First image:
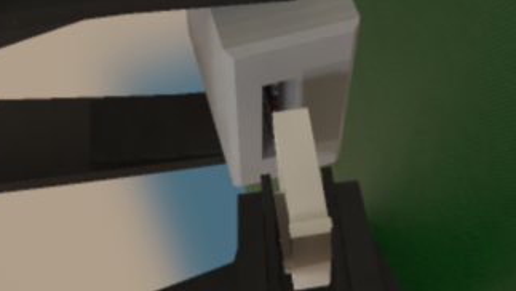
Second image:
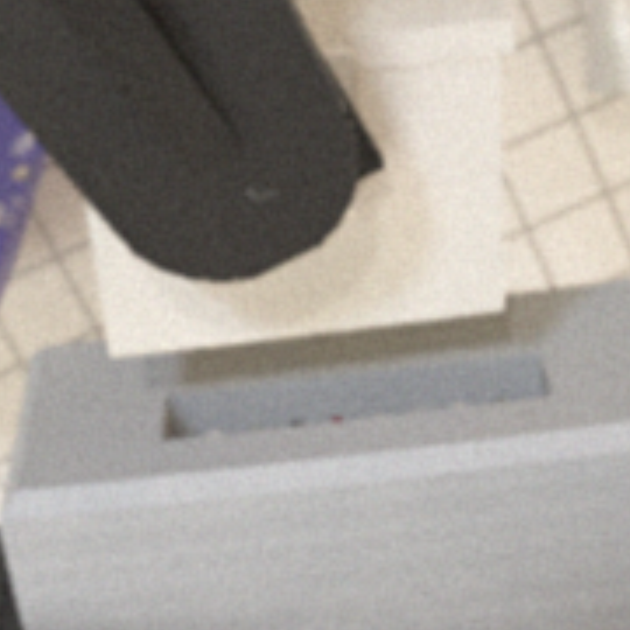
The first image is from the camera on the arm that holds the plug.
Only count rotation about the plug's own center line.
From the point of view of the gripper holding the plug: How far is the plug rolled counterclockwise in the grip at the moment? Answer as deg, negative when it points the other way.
-2
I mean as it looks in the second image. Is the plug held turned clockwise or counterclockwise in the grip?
Clockwise
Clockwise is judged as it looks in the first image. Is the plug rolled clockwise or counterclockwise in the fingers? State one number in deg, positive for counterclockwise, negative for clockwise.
-2
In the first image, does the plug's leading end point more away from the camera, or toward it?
Away
